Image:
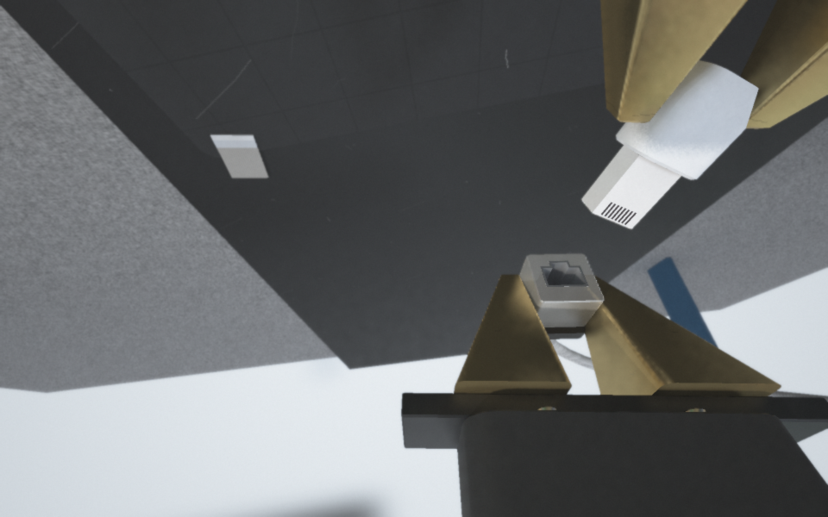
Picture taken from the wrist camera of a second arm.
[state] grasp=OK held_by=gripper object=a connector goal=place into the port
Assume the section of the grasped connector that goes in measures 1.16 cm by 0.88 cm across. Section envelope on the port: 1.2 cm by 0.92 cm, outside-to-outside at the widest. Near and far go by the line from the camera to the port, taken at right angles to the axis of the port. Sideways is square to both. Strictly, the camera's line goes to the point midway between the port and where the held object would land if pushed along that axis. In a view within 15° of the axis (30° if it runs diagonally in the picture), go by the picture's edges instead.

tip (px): (605,214)
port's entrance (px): (563,276)
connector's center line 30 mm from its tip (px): (712,89)
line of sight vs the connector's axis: 77°
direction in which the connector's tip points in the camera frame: [-0.38, 0.74, 0.56]
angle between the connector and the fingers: 21°
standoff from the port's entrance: 32.2 mm
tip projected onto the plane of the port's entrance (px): (562,290)

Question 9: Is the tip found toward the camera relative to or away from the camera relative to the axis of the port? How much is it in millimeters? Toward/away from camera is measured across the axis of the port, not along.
toward, 5.6 mm

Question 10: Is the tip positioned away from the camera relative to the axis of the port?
no

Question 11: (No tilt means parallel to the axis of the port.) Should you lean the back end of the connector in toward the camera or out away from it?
toward

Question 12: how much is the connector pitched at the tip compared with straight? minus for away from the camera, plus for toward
+24°

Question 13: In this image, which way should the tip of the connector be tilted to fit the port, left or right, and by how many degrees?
Right, 11 degrees

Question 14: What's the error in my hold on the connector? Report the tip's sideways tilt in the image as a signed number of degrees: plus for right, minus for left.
-11°

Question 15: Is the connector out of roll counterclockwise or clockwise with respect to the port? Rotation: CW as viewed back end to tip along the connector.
clockwise
